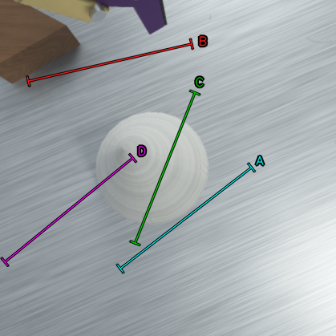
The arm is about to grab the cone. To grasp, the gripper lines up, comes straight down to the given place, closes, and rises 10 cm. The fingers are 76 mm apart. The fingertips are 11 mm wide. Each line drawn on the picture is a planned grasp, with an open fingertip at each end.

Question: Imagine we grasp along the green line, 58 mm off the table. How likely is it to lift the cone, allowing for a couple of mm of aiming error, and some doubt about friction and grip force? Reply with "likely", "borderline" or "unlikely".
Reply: unlikely
